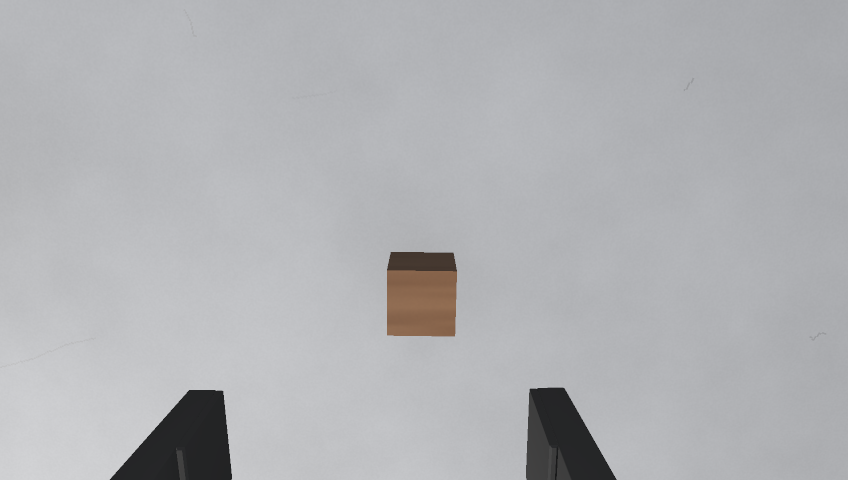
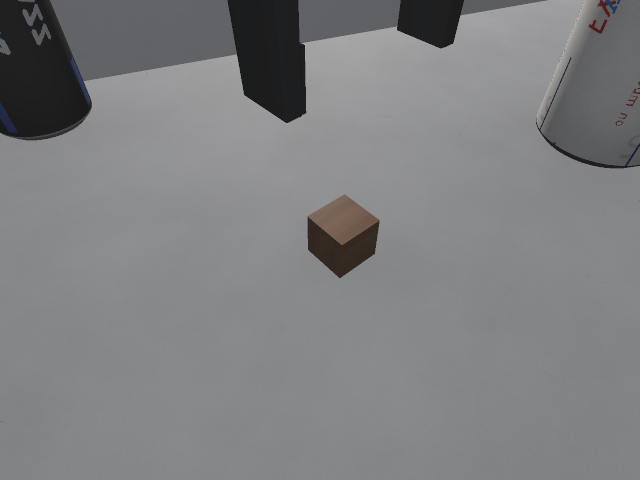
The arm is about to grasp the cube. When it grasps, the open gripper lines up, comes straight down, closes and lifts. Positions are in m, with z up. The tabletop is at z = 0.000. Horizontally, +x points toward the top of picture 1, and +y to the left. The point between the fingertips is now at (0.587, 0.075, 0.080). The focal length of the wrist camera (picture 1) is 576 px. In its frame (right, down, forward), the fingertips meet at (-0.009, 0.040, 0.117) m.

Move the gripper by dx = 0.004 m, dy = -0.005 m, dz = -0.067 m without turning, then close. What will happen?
It's held firmly, and lifts cleanly.

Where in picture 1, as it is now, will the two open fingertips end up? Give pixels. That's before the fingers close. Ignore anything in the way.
(314, 301) and (508, 300)

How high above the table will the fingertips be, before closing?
0.013 m

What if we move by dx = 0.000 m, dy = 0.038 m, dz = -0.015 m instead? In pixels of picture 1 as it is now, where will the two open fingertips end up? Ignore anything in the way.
(83, 397) and (349, 395)

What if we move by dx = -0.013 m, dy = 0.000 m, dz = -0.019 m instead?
(258, 439) and (511, 438)

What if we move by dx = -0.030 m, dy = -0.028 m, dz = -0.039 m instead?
(383, 450) and (599, 448)

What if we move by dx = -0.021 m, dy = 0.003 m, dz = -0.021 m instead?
(251, 460) and (497, 459)

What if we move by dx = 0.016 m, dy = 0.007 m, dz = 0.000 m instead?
(188, 365) and (497, 363)

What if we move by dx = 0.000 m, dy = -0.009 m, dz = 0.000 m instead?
(271, 434) and (570, 433)
